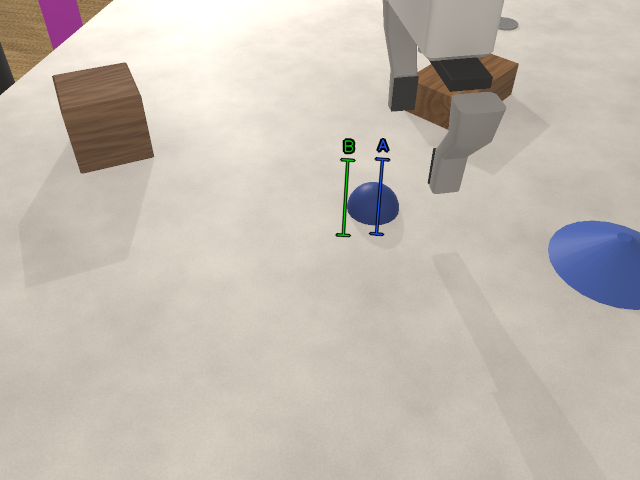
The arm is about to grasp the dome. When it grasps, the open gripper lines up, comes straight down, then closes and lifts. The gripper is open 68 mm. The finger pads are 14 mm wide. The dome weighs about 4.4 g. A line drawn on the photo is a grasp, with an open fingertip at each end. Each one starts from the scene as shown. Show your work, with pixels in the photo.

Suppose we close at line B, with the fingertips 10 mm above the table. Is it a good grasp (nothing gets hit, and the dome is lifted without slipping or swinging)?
Open fingertips: (343, 235) and (347, 160)
Way in: clear.
The fingers overlap it by 2 mm from their tips.
They meet a corner or a slope.
That's too steep for friction to hold.
Answer: No.

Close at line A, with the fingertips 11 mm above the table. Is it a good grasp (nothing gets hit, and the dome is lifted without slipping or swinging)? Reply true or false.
Open fingertips: (376, 233) and (382, 159)
Way in: clear.
The fingers overlap it by 4 mm from their tips.
They meet a corner or a slope.
That's too steep for friction to hold.
Answer: false
